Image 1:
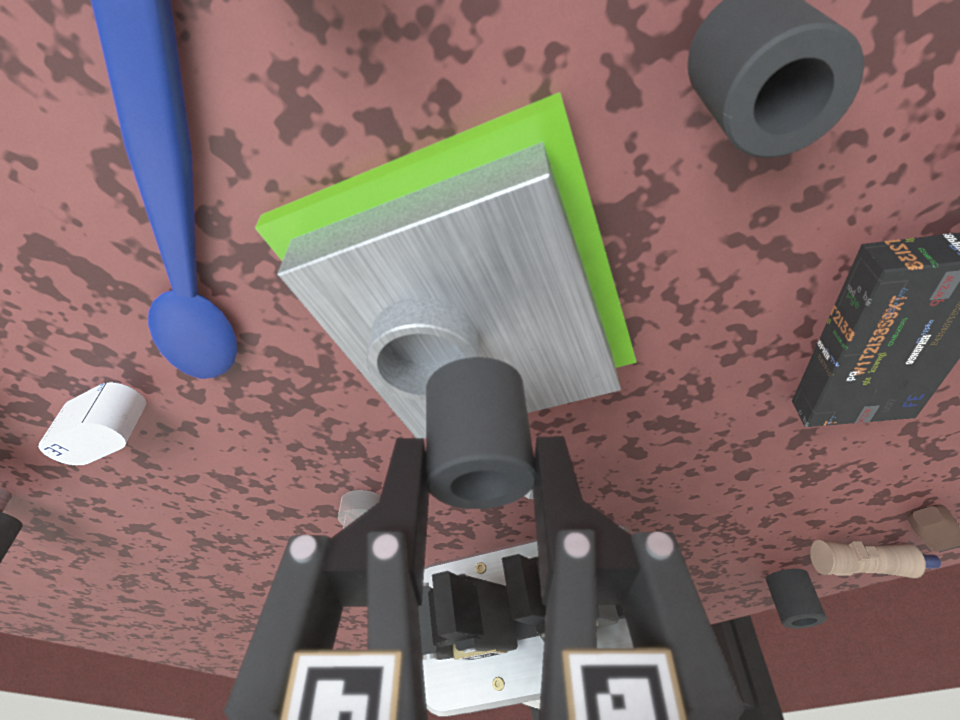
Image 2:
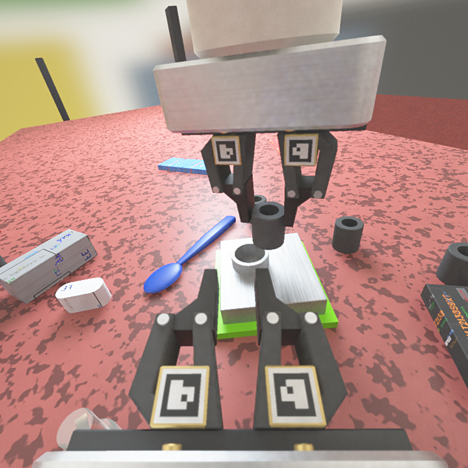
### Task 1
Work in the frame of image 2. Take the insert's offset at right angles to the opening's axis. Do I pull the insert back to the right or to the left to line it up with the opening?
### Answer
left

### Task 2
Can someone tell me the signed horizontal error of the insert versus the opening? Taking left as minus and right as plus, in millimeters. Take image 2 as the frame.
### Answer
+15.1 mm

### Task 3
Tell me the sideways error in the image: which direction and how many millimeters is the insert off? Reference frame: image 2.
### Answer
Right, 15.1 mm

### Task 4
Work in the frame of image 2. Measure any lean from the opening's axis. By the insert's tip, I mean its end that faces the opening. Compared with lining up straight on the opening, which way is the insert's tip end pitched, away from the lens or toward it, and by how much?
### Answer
Away from the lens, 4°

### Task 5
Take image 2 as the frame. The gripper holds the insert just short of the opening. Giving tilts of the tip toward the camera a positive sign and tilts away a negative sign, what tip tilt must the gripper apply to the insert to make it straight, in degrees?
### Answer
+4°

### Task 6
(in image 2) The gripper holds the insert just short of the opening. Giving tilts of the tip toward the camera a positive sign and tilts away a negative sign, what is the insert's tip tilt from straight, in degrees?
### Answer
-4°

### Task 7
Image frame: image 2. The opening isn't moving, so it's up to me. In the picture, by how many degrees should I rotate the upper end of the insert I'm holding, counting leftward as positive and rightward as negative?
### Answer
2°

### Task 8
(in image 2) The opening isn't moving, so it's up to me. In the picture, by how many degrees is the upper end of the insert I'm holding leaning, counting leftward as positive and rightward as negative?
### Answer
-2°
